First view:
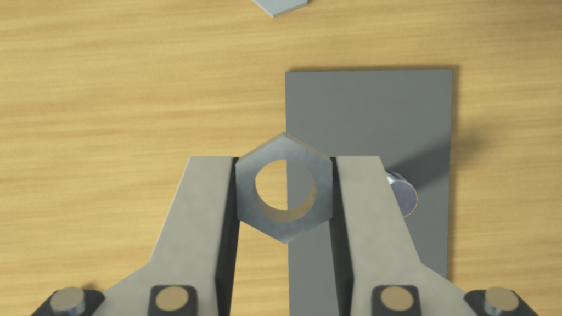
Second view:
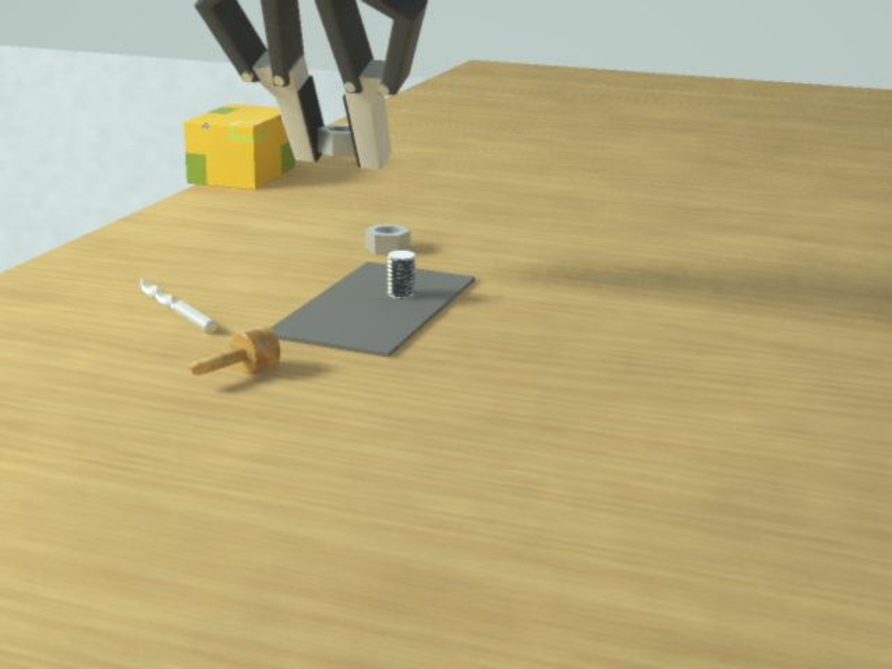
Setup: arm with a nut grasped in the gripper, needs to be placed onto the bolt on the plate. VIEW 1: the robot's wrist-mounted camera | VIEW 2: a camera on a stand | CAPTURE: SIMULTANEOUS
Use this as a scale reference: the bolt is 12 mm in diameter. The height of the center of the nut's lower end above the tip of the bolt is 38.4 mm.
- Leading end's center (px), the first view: (284, 181)
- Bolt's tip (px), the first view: (398, 199)
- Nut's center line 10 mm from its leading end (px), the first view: (284, 190)
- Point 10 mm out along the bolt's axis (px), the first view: (406, 208)
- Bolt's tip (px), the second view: (401, 254)
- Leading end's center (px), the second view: (343, 152)
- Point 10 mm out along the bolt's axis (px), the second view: (402, 231)
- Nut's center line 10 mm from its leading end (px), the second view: (343, 129)
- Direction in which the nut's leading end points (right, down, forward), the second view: [-0.03, 0.93, 0.36]
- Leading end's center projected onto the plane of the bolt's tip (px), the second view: (343, 236)
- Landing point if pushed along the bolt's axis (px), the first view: (284, 156)
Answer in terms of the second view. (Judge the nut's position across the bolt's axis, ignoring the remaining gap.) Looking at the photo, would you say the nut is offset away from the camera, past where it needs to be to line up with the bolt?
Yes
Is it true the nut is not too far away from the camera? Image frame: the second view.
No
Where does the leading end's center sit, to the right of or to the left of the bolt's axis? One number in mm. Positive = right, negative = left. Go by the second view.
-25
